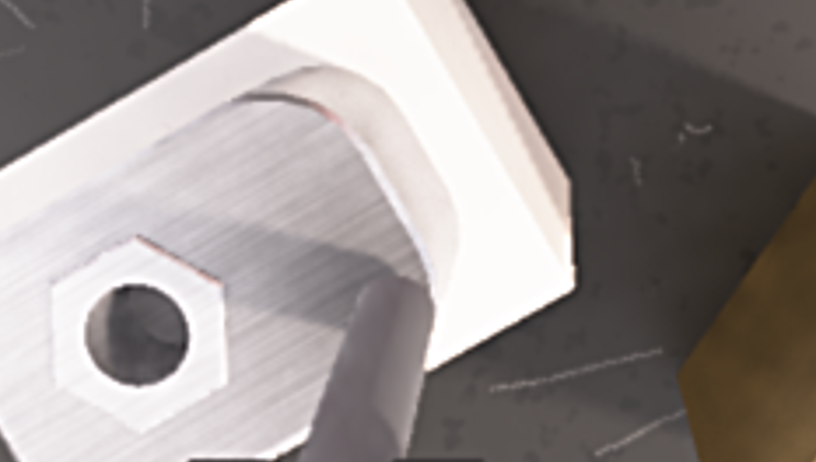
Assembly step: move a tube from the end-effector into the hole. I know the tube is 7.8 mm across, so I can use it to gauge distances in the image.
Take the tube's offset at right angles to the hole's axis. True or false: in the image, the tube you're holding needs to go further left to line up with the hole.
True
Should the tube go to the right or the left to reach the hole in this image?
The left
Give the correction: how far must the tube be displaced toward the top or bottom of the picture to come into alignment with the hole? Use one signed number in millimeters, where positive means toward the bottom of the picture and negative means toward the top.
+3 mm
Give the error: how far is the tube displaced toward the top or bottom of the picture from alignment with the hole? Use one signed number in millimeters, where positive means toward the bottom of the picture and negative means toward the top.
-3 mm
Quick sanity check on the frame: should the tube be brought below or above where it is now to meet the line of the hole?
Below
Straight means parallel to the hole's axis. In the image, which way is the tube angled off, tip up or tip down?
Tip up
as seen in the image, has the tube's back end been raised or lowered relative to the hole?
it's been lowered.
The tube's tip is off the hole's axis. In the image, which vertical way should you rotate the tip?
Down
